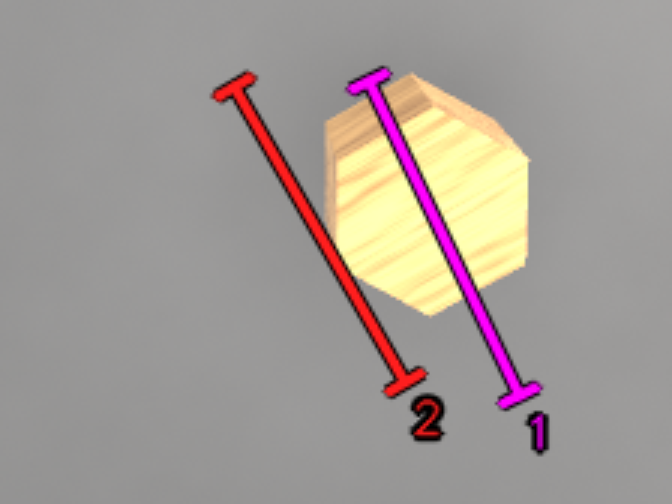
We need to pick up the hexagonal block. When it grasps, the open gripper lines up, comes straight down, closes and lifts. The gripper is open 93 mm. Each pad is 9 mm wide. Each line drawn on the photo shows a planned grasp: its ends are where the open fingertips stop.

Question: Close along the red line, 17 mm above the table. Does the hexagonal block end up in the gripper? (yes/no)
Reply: no
